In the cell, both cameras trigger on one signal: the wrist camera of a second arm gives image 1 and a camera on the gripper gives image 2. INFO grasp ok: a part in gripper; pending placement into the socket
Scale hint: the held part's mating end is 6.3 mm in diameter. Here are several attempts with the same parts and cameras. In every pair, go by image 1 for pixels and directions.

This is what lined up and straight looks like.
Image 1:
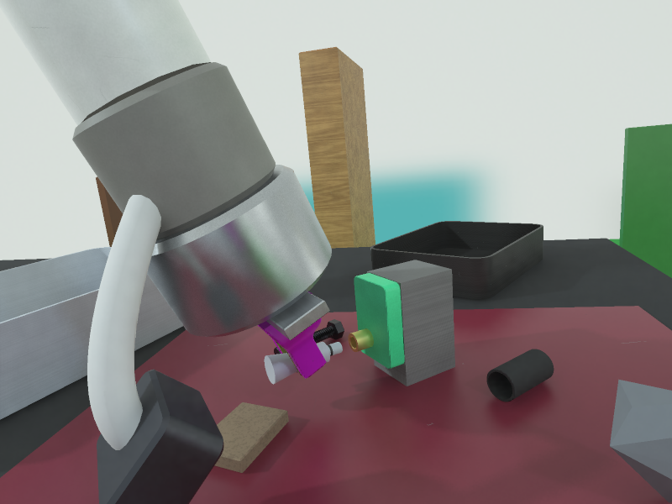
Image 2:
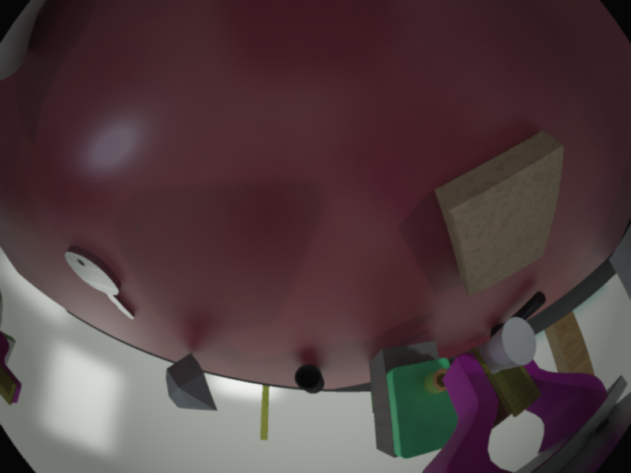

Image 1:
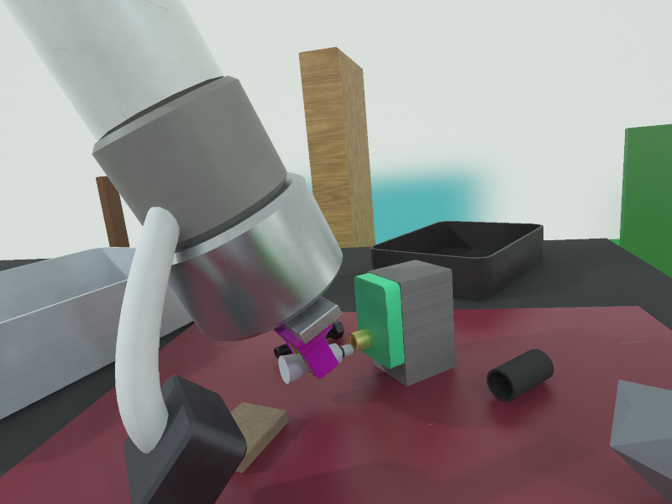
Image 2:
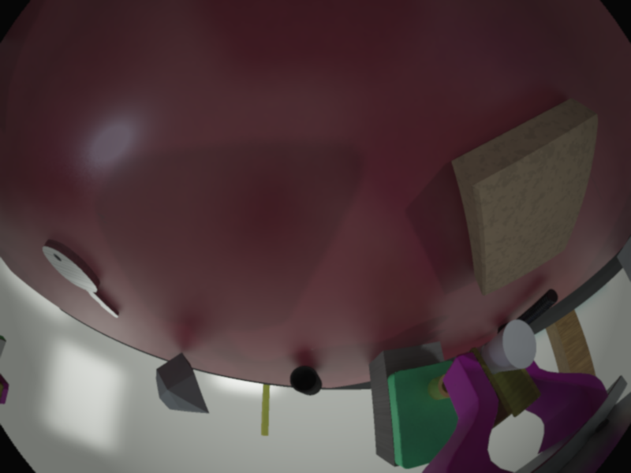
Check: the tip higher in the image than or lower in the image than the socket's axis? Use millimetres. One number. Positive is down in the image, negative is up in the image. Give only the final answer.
3

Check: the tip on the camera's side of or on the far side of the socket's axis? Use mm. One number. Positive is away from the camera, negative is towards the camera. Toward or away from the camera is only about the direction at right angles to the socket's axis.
4

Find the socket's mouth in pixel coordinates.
(353, 342)

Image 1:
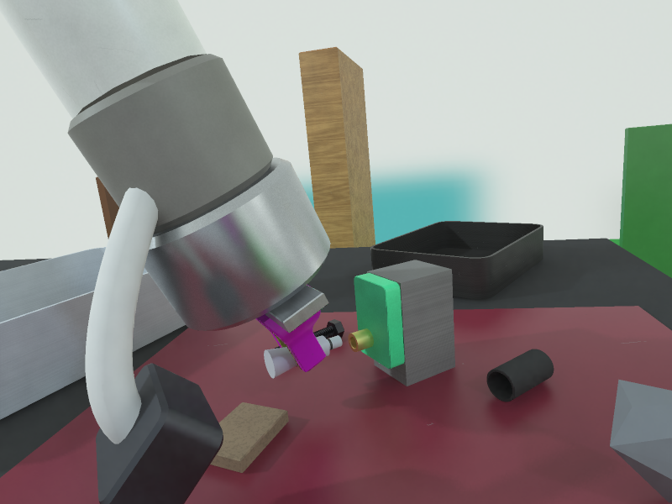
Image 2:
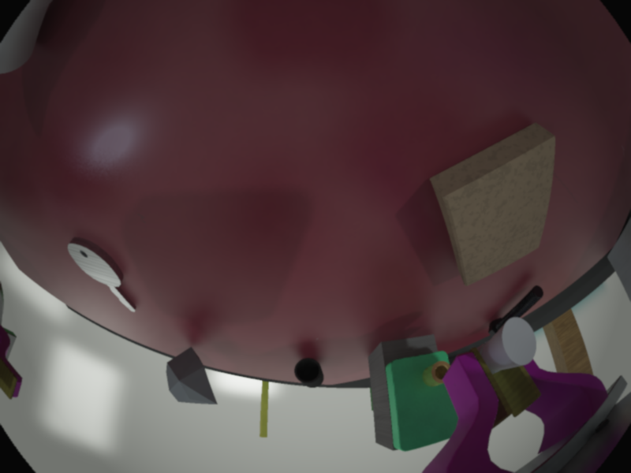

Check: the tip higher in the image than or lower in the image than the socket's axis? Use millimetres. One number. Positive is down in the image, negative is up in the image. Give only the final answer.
-3

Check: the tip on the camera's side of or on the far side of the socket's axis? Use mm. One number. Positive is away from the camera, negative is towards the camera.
-2

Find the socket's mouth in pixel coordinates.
(353, 342)

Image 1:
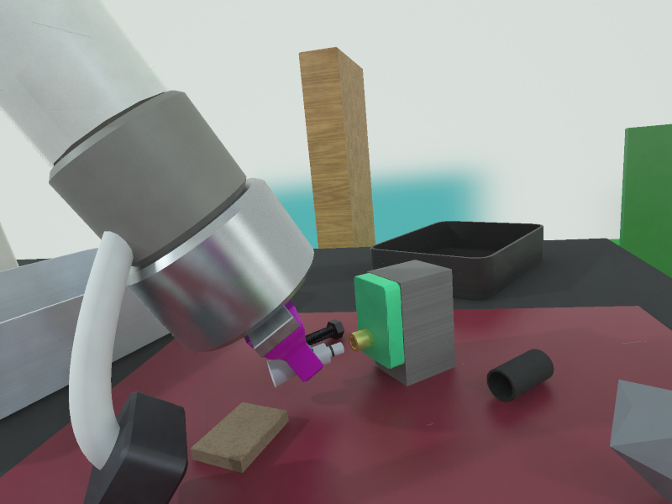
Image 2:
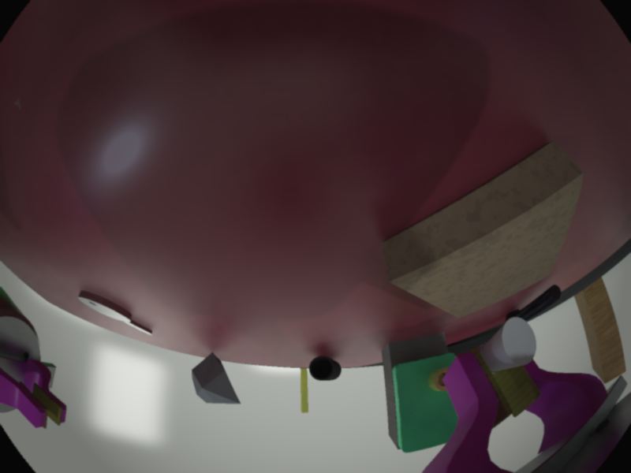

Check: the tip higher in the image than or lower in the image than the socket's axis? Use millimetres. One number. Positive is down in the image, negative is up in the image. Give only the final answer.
1

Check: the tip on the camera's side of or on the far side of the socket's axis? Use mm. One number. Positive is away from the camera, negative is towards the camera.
1

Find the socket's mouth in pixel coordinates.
(353, 342)
